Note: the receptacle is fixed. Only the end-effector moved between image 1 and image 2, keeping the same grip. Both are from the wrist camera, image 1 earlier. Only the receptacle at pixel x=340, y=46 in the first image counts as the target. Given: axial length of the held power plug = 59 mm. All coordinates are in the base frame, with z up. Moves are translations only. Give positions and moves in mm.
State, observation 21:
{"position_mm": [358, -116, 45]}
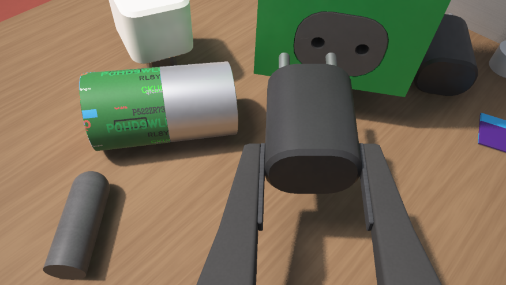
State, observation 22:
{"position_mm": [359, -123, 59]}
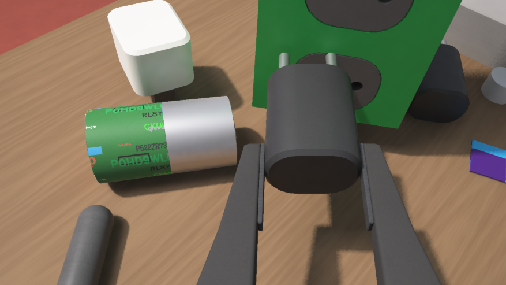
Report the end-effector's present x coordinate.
359 mm
